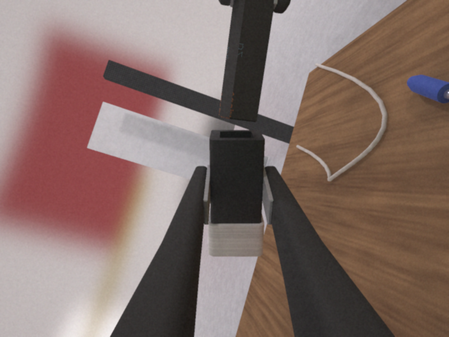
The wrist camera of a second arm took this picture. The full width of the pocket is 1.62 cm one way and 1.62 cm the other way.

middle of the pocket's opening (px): [236, 134]
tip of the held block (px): [237, 119]
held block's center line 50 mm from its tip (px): [251, 18]
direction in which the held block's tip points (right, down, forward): [-0.13, 0.97, 0.19]
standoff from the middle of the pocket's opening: 5.5 mm
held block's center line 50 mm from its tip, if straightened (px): [238, 14]
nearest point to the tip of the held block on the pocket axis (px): [236, 123]
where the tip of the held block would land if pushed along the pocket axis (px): [236, 130]
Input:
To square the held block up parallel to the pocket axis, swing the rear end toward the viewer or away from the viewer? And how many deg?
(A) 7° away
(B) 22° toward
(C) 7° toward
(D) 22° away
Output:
C
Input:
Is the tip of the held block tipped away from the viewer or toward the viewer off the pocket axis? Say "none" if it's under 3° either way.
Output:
toward
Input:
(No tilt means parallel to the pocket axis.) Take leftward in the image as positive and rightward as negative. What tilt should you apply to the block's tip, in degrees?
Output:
-7°
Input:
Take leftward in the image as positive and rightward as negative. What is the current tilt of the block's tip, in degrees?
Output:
7°
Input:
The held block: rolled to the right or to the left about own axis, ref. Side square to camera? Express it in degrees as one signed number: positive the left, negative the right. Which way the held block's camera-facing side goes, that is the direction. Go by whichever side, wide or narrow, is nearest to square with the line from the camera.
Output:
-24
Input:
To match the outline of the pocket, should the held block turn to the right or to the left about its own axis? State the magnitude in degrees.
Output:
left, 21°
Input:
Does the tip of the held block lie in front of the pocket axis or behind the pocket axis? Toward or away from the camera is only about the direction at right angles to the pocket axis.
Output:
behind
